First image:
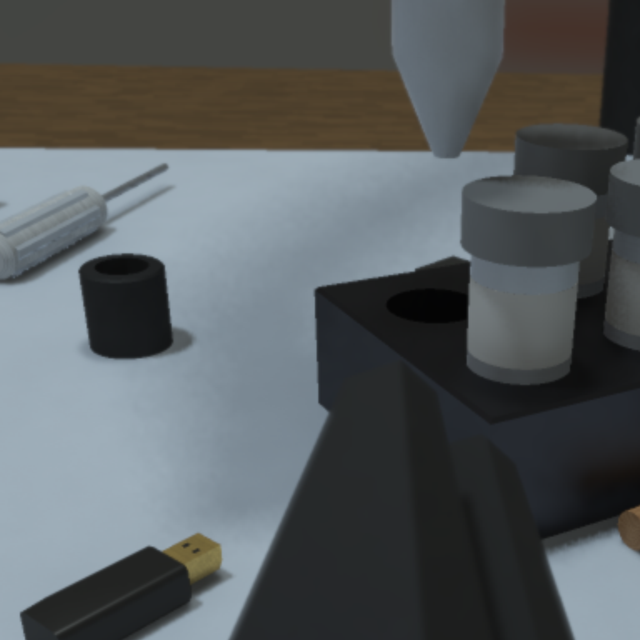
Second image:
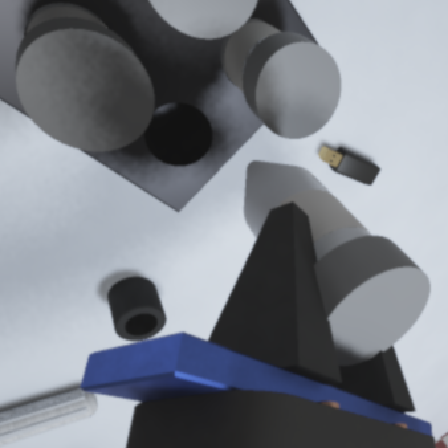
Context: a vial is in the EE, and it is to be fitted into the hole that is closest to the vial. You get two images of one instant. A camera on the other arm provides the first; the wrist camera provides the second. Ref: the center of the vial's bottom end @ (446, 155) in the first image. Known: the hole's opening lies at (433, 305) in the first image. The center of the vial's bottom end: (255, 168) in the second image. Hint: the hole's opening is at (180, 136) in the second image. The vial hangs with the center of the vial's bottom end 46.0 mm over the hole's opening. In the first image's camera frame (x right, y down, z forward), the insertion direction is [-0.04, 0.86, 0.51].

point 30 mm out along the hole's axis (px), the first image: (435, 200)
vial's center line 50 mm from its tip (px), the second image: (322, 251)
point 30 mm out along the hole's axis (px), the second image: (200, 169)
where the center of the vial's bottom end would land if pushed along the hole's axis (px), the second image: (215, 119)
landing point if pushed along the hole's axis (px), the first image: (442, 326)

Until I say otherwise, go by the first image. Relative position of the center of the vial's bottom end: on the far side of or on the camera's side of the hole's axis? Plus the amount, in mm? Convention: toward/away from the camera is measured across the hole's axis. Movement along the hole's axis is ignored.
camera's side, 16 mm

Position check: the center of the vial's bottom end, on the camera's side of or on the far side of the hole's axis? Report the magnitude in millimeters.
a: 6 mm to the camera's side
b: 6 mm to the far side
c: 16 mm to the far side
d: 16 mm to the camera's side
d

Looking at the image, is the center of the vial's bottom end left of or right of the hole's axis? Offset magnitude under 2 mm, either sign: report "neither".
right

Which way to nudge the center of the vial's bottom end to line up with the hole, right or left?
left

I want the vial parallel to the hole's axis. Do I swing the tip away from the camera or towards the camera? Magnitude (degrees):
towards, 1°
